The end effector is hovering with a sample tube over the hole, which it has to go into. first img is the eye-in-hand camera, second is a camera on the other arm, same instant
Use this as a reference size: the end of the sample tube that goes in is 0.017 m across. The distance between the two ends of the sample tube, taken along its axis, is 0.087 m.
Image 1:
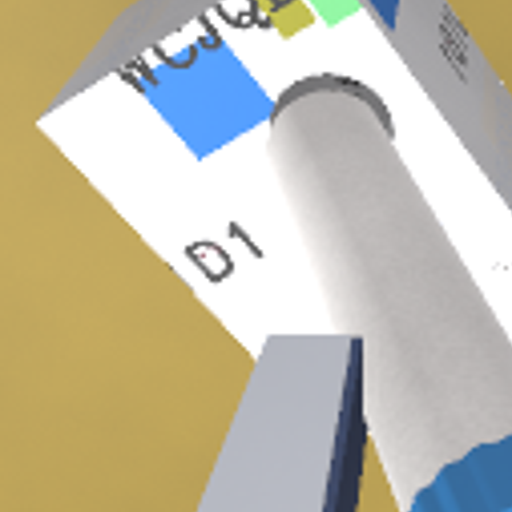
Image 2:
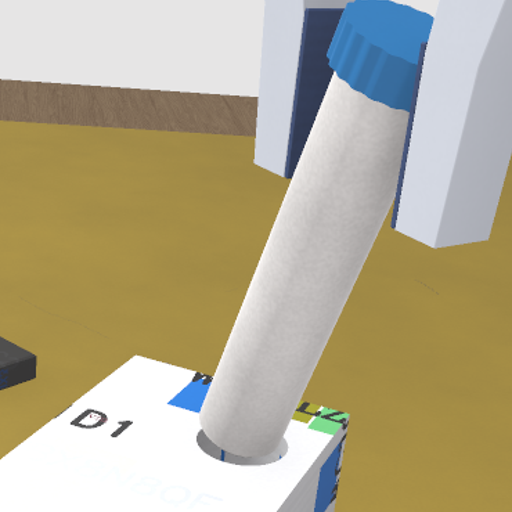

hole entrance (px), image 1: [331, 130]
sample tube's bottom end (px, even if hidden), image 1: [323, 141]
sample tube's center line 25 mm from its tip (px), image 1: [364, 225]
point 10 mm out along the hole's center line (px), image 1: [323, 163]
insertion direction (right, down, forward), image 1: [0.00, -0.52, 0.86]
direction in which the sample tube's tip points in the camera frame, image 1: [-0.33, -0.48, 0.81]
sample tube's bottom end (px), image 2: [239, 429]
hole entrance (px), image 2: [242, 442]
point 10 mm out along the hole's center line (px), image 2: [247, 397]
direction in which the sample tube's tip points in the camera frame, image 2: [-0.30, 0.73, 0.62]
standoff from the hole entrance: 2.7 mm
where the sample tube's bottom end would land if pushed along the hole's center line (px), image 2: [237, 440]
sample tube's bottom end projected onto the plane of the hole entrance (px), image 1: [325, 133]
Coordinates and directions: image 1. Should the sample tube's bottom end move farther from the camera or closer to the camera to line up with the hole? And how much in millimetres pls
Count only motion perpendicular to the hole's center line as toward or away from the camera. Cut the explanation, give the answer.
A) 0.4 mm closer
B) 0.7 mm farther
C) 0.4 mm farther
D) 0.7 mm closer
D
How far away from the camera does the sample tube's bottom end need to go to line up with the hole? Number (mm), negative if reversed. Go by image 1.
-0.7
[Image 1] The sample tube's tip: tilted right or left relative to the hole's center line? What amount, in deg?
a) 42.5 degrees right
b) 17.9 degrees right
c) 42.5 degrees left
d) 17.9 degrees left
d
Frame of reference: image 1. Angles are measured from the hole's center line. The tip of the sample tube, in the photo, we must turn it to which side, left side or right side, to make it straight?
right
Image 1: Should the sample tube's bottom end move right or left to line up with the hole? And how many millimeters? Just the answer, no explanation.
0.7 mm right
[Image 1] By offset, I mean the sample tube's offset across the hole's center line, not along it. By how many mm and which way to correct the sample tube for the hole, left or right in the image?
0.7 mm right
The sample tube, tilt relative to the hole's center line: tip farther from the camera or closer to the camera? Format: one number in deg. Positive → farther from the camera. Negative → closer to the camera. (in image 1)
6.5
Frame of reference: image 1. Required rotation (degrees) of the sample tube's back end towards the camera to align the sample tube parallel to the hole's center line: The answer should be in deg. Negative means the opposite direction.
-6.5
